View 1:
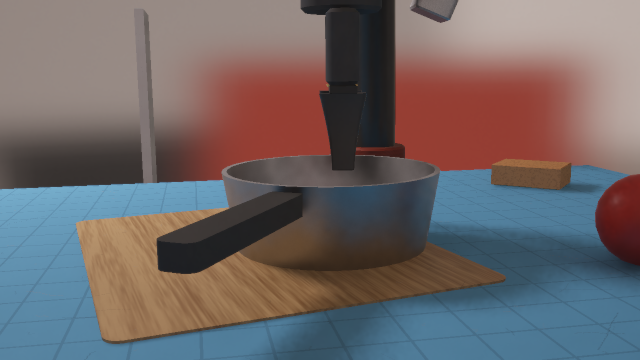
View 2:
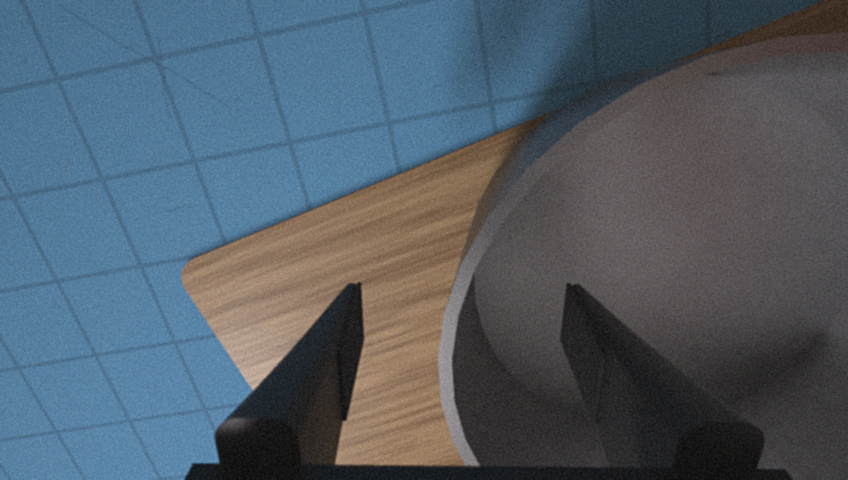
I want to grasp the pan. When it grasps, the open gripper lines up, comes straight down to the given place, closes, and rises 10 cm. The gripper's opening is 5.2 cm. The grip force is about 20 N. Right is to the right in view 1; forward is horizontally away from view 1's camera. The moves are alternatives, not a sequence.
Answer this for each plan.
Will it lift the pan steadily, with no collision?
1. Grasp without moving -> No.
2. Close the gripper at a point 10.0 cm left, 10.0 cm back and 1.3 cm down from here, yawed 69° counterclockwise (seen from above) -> No.
